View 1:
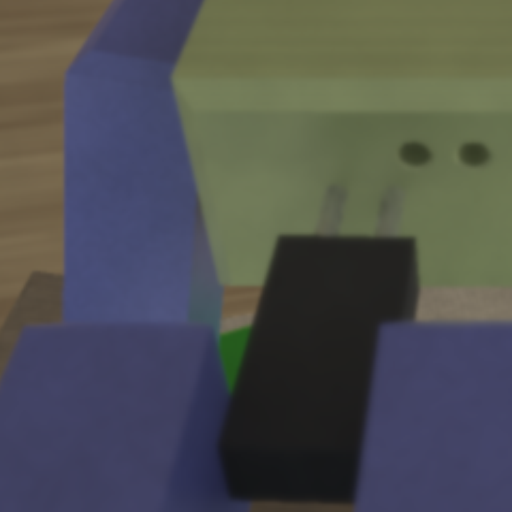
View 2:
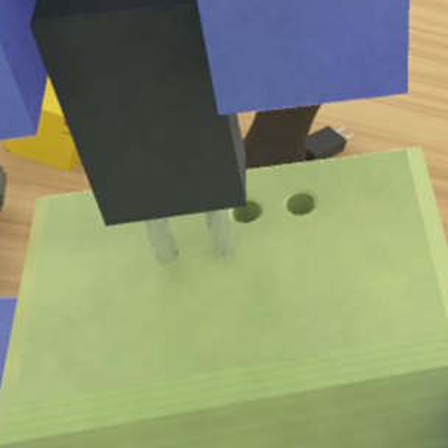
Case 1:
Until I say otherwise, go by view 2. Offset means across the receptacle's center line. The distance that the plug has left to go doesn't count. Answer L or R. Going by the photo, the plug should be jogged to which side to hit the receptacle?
R
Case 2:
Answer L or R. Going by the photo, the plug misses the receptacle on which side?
L
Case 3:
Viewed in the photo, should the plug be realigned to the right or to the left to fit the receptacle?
Right
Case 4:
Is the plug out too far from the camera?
No
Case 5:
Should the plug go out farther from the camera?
Yes
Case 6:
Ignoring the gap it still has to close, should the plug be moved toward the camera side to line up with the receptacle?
No
